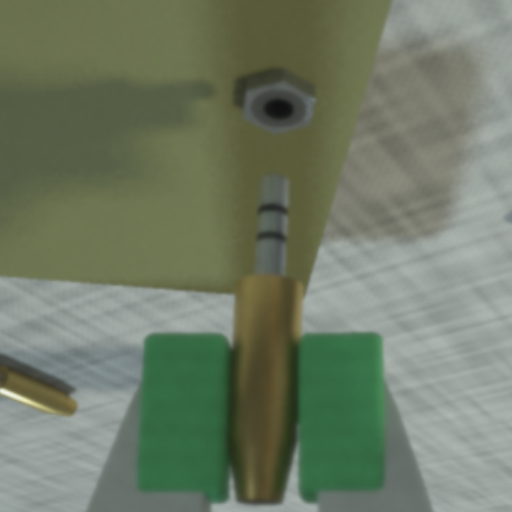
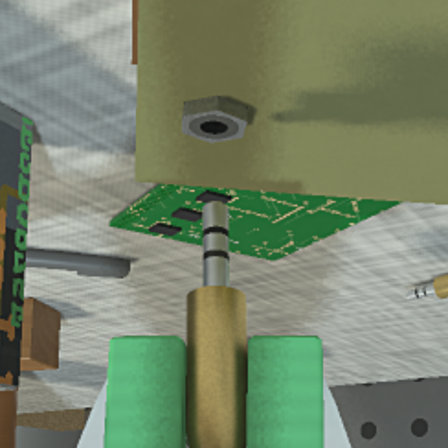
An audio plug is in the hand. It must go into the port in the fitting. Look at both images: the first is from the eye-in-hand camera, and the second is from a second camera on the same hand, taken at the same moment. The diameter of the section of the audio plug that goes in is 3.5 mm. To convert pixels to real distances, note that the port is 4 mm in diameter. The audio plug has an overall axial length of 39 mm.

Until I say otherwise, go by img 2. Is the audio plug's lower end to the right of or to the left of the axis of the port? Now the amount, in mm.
right, 0.4 mm
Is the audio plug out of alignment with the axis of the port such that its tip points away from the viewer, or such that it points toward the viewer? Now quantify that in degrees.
away, 9°
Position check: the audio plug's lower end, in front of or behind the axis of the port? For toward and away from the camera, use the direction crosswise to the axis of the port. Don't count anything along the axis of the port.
behind
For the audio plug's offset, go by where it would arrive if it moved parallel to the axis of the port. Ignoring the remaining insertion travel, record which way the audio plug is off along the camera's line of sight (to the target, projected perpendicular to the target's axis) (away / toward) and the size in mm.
Away, 0.7 mm
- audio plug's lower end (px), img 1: (274, 177)
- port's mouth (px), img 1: (278, 108)
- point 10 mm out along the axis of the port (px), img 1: (277, 174)
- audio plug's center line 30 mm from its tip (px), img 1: (263, 419)
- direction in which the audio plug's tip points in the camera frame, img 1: [0.02, -0.97, 0.25]
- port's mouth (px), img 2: (214, 127)
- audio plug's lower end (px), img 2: (215, 205)
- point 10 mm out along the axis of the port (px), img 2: (212, 195)
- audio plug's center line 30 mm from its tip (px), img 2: (217, 414)
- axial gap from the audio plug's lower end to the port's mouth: 11.1 mm
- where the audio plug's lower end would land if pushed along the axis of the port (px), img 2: (216, 129)
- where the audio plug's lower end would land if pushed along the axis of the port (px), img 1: (275, 105)
